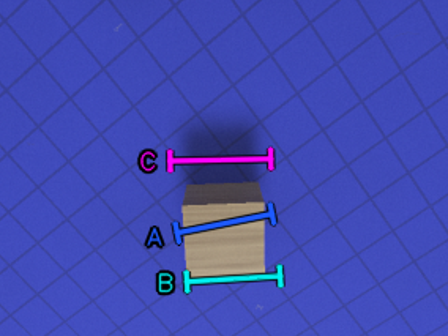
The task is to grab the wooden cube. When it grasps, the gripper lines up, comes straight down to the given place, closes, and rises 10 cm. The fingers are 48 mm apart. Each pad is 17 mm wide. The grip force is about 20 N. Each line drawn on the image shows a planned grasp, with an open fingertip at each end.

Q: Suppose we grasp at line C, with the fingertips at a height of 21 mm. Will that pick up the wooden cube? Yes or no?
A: No
